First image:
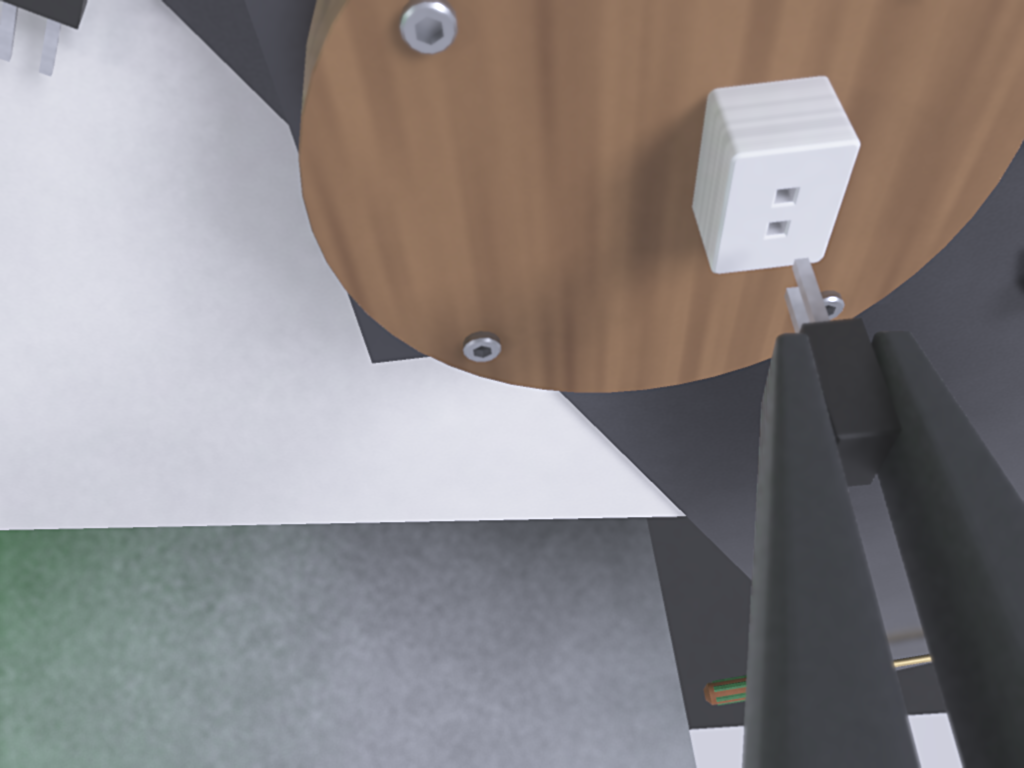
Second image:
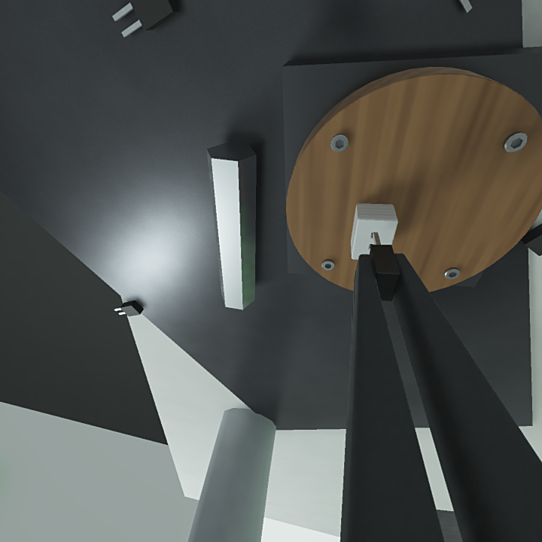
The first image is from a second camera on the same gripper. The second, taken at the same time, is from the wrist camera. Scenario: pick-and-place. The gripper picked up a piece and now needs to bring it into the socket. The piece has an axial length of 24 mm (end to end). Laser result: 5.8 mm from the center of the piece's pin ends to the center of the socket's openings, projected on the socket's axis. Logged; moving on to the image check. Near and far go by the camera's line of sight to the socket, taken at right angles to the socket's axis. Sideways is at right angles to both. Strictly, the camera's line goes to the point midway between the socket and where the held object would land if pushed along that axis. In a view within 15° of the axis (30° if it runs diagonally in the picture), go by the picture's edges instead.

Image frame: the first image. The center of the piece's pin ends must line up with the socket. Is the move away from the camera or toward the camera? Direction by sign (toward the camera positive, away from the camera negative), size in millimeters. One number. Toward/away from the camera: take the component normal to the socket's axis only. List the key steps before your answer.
The first image: tip at (796, 277), socket at (781, 214)
The second image: tip at (374, 240), socket at (373, 241)
Let g be the gap along the axis, d the offset away from the first image's camera, and s the offset to the right in the first image
s ≈ -1.0 mm
In the first image it looks 7.4 mm out along the axis: 0.75 g + 0.66 d = 7.4
In the second image it looks -0.4 mm out along the axis: 0.59 g - 0.8 d + 0.11 s = -0.4
Solving: g = 5.8 mm, d = 4.6 mm
Final answer: 4.6
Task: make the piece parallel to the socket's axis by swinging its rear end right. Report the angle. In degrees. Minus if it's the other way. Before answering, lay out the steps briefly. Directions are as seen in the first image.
Tip at (796, 277)
20 mm back along its center line: (844, 426)
If it were straight, that would be at (851, 423)
The difference has a component of 7.8 px left
At about 10.4 px/mm, that's 7.8 / 10.4 = 0.8 mm
Its rear end leans asin(0.8 / 20) = 2° that way, so its tip points right
Final answer: 2
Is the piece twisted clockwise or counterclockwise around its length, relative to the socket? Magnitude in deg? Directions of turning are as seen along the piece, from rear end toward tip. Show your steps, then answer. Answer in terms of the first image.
Across its tip, its midline runs from (789, 278) to (802, 276)
Matched to the socket, that would run from (789, 278) to (802, 277)
So it's rolled about 1° counterclockwise
Final answer: counterclockwise, 1°
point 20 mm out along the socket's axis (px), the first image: (835, 352)
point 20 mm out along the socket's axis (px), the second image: (378, 277)
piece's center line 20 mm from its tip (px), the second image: (382, 277)
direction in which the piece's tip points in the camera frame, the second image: [0.15, -0.65, 0.75]
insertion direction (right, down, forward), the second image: [0.18, -0.66, 0.73]
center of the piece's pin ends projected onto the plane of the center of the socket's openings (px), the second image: (372, 230)
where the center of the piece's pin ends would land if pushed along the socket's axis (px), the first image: (782, 241)
